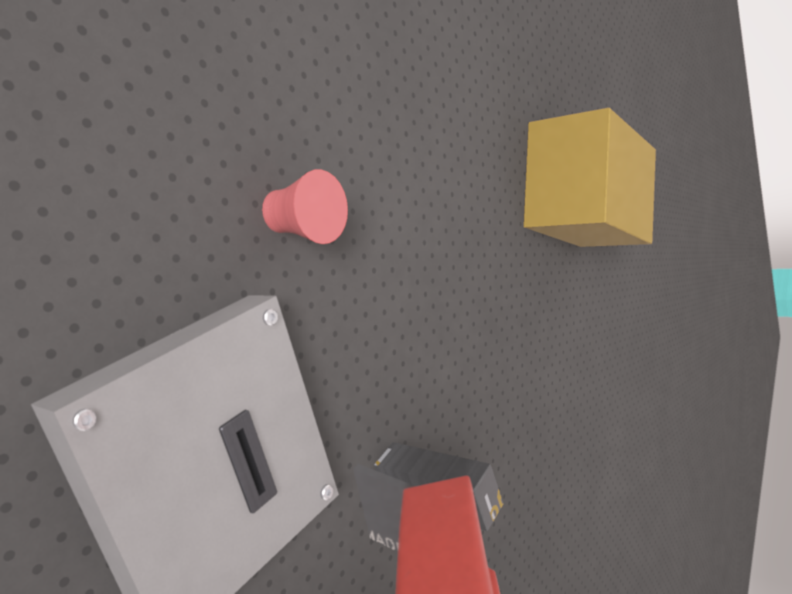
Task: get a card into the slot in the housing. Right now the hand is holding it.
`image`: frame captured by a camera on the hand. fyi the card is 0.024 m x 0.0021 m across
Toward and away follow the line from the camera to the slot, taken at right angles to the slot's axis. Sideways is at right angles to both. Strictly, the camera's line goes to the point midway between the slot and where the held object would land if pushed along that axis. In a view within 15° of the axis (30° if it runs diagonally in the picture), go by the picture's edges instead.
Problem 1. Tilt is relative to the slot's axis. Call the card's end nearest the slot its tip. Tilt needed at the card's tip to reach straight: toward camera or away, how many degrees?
Away, 5.5°

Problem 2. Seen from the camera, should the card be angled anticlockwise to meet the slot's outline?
No

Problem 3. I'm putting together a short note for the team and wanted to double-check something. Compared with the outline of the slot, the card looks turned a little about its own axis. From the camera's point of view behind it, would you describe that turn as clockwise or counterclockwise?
Counterclockwise

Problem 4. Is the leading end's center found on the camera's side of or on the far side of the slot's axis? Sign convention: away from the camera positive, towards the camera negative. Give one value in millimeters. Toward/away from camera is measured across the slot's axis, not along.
-8.3

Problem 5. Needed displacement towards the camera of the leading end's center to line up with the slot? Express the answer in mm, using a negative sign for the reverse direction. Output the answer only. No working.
-8.3

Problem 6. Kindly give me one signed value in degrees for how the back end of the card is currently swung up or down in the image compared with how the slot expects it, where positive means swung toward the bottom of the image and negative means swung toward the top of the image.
+4.9°
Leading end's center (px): [363, 501]
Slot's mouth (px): [251, 462]
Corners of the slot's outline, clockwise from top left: [235, 432], [243, 427], [265, 490], [259, 496]
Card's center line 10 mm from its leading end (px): [394, 515]
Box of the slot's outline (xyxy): [235, 427, 265, 496]
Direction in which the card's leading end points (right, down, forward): [-0.80, -0.14, 0.58]
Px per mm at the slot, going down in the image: 3.2
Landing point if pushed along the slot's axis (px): [230, 459]
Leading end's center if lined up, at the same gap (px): [383, 503]
